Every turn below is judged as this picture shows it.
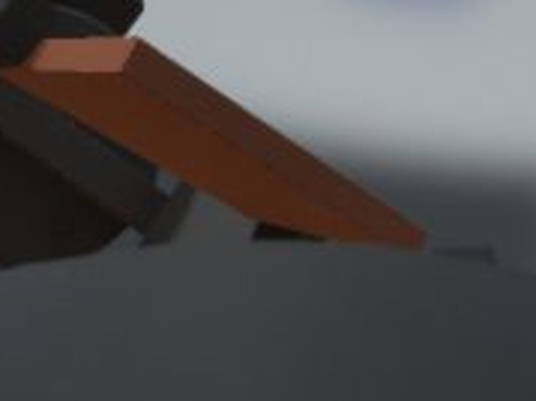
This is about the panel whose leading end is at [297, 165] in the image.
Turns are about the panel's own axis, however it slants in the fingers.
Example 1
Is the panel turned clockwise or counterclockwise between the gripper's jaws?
counterclockwise
